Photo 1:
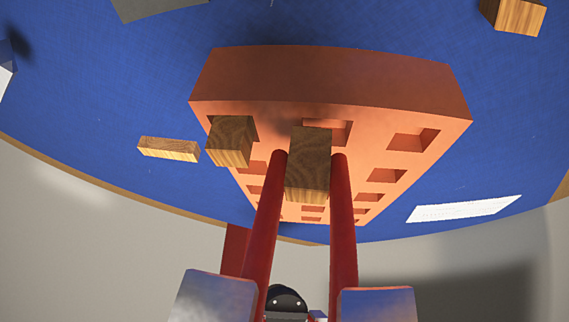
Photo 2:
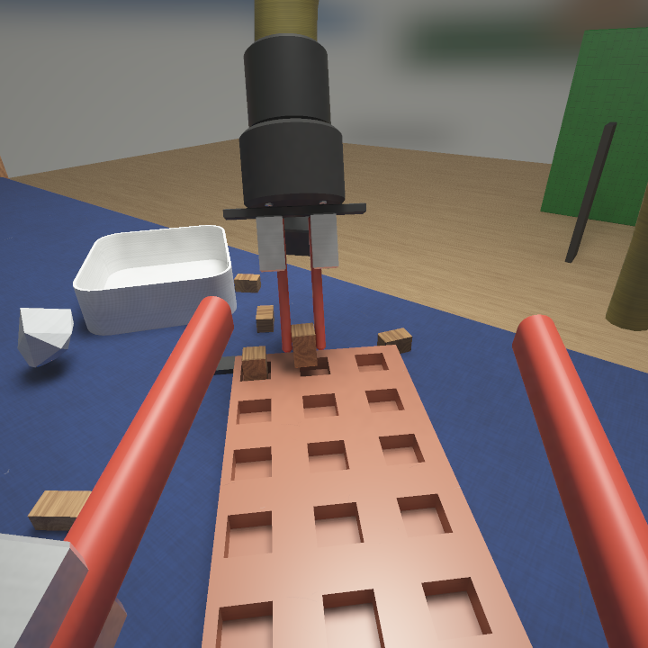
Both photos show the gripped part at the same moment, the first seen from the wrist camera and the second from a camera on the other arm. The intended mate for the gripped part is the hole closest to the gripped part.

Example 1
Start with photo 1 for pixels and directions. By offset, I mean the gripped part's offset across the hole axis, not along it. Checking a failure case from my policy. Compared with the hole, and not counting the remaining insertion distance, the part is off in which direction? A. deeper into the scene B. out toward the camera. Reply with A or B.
B
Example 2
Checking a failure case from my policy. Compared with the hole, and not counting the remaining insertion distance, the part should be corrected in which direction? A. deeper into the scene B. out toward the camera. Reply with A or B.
A
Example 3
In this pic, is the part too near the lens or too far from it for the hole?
Too near
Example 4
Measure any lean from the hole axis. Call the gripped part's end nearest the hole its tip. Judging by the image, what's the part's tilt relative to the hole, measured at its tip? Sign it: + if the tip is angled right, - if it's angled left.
2°
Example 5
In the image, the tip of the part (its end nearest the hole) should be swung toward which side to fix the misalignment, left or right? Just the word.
left
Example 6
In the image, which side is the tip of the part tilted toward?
Right
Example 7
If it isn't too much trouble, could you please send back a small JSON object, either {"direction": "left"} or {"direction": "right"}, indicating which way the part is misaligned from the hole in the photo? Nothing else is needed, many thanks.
{"direction": "left"}
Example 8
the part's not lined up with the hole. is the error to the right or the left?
to the left
